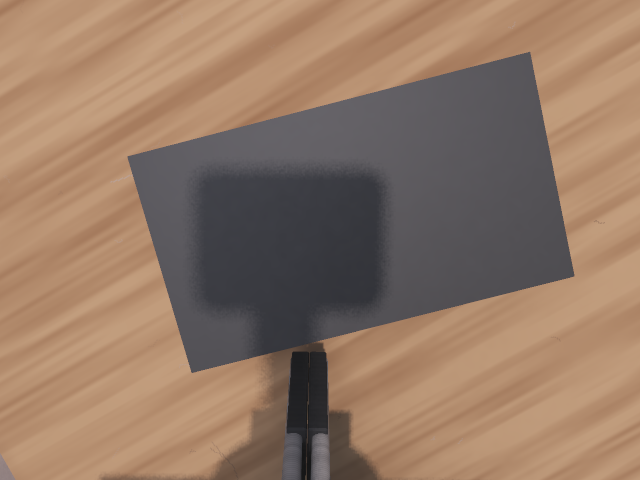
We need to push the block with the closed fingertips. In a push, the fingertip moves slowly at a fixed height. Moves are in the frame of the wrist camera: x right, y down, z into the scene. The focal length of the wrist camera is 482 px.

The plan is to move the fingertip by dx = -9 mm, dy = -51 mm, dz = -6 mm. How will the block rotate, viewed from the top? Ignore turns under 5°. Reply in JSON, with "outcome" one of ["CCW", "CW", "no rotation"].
{"outcome": "CW"}
